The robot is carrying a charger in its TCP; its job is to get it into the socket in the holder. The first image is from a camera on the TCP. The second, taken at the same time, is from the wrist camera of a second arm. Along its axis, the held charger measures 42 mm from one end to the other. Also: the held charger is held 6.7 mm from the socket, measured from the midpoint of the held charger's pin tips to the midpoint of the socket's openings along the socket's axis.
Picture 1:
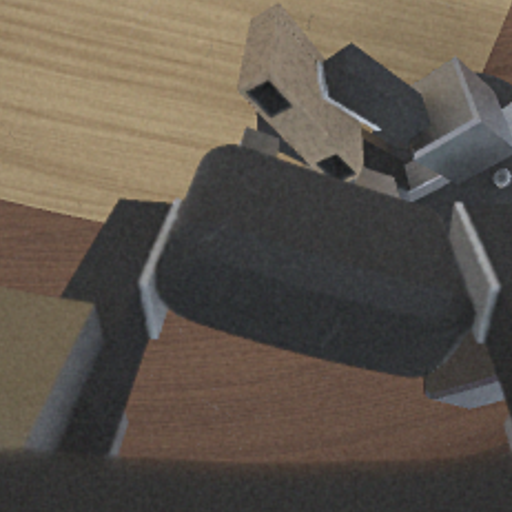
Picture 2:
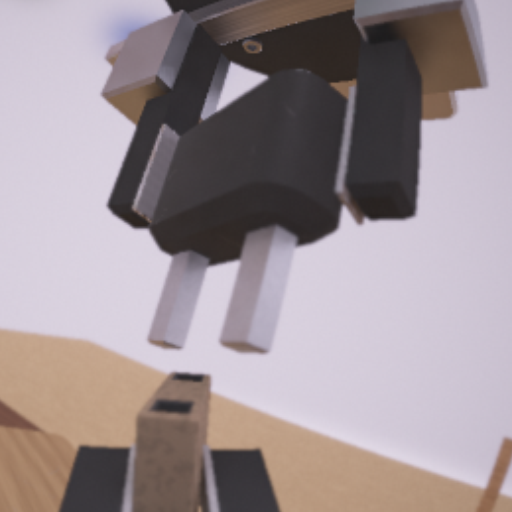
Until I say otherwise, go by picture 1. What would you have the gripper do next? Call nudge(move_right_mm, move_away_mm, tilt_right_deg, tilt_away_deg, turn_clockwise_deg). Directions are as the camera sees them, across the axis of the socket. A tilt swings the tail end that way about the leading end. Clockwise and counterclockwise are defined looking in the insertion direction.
nudge(-2.4, 0.3, 0, 20, 35)

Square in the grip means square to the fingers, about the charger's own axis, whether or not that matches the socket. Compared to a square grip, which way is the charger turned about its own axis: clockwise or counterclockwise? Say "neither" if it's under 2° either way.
clockwise
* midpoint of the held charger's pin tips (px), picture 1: (317, 161)
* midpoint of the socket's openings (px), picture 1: (304, 136)
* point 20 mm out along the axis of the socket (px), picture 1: (301, 221)
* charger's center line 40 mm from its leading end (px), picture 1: (319, 315)
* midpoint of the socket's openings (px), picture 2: (181, 389)
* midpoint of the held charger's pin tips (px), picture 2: (198, 348)
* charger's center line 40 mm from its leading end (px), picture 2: (258, 127)
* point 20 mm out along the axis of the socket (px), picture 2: (189, 258)
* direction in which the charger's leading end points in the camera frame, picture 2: [-0.29, 0.92, -0.26]
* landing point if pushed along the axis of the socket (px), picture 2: (195, 392)
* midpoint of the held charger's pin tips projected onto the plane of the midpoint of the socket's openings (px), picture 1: (317, 135)
